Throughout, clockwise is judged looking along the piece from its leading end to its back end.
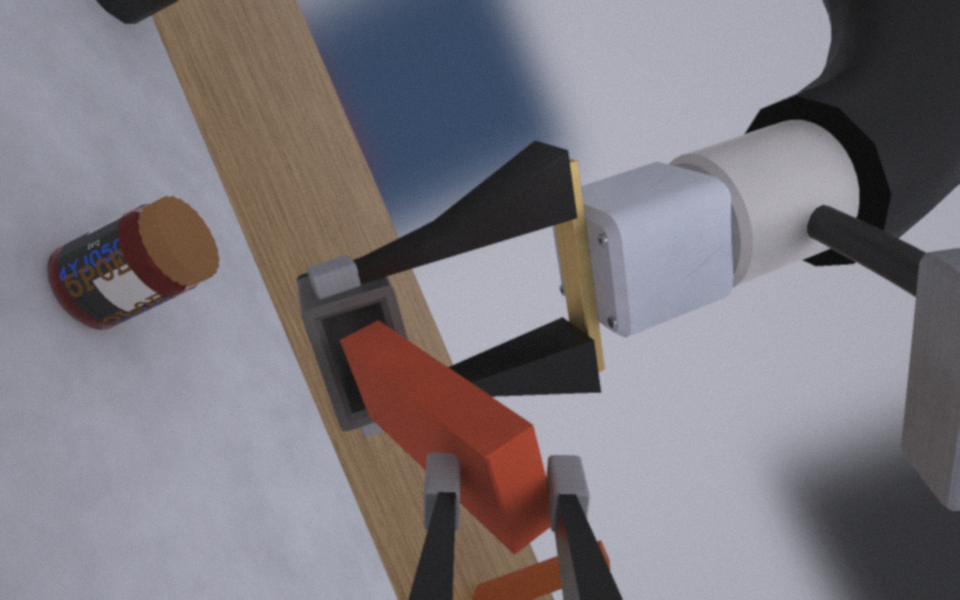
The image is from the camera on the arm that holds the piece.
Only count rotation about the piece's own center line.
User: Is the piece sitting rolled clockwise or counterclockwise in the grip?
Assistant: clockwise

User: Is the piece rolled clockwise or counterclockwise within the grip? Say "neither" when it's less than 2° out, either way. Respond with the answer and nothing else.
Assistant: clockwise
